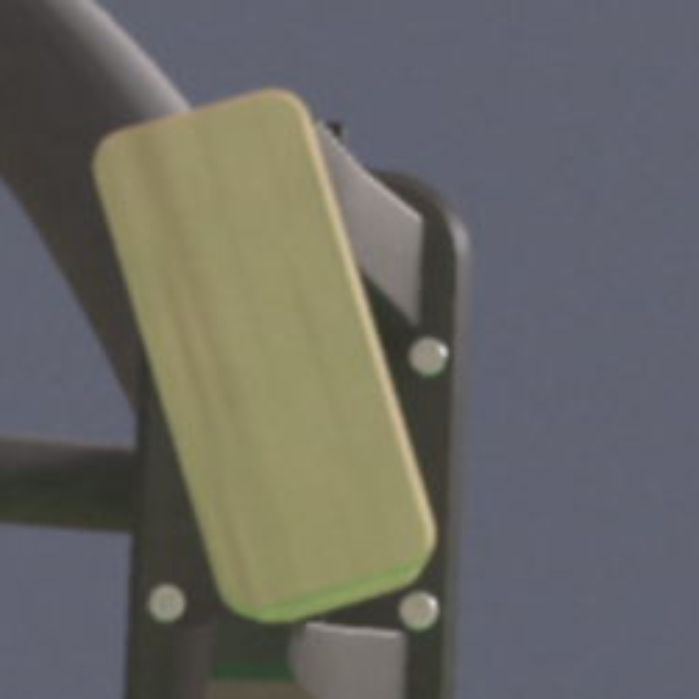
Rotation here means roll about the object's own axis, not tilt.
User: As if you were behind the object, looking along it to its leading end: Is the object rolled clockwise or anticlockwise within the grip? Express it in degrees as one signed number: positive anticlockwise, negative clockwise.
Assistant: -19
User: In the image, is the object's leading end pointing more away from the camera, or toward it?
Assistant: toward
